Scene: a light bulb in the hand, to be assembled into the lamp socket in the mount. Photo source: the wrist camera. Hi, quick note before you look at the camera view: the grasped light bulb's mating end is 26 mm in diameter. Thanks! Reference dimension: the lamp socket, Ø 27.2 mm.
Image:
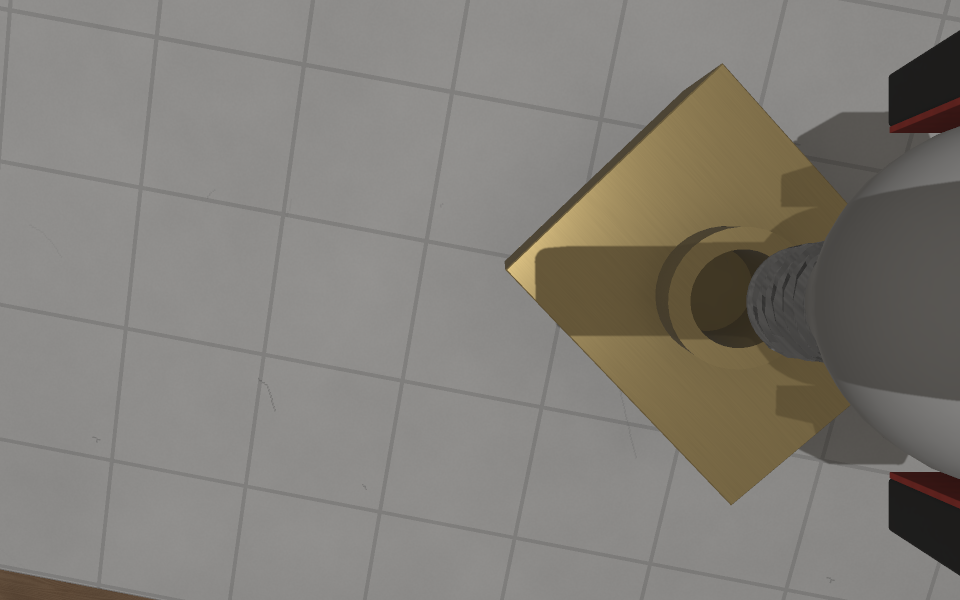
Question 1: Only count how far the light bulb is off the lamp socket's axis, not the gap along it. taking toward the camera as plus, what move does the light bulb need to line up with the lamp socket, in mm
+1.2 mm

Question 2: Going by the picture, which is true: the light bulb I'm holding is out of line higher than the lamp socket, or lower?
higher

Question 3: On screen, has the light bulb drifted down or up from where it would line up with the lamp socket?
Up

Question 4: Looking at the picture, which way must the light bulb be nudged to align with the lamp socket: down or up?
Down

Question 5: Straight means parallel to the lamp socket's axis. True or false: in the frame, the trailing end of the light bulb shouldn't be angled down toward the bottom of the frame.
False
